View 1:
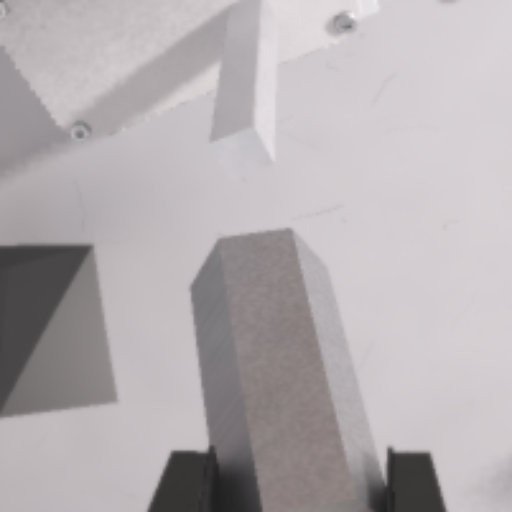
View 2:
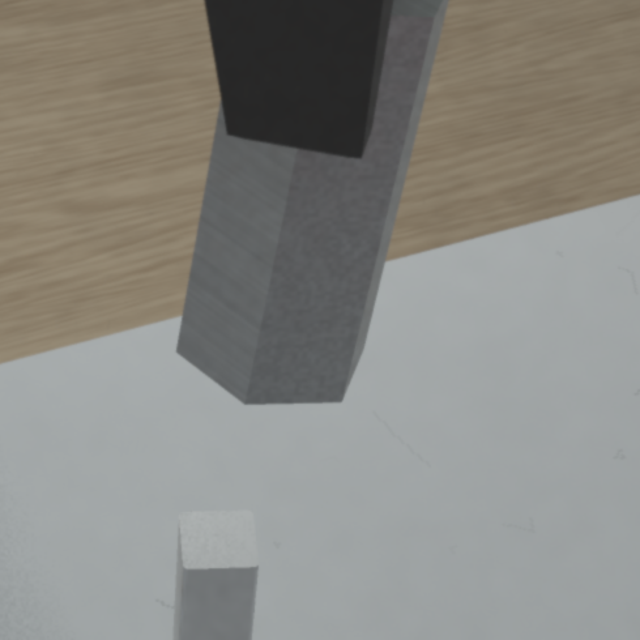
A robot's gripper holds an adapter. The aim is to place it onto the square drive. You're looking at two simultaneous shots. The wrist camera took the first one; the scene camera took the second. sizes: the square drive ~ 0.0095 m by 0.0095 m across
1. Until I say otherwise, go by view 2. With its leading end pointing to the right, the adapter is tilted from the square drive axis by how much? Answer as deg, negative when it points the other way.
-6
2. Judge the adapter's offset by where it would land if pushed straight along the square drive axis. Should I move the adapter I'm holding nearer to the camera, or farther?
I should move it nearer.
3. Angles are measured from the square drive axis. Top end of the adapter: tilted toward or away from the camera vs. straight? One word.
away
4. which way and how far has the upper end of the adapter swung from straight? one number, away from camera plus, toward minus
+8°
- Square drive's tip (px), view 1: (241, 154)
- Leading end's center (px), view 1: (258, 275)
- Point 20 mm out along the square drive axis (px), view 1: (236, 220)
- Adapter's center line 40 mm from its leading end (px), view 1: (299, 485)
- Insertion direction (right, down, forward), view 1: [-0.07, -0.76, 0.64]
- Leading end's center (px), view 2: (270, 352)
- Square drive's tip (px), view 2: (218, 539)
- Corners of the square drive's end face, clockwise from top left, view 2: (178, 512), (252, 509), (259, 566), (183, 569)
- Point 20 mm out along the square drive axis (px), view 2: (226, 426)
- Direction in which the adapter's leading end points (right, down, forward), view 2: [-0.17, 0.83, 0.53]
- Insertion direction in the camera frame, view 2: [-0.06, 0.77, 0.64]
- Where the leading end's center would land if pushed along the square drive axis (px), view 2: (255, 525)
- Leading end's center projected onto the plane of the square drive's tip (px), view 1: (262, 169)
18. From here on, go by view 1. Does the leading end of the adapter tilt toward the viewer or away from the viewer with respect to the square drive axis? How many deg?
Toward, 3 degrees
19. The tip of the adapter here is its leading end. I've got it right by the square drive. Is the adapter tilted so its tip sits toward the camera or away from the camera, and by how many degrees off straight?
Tip toward the camera, 3°
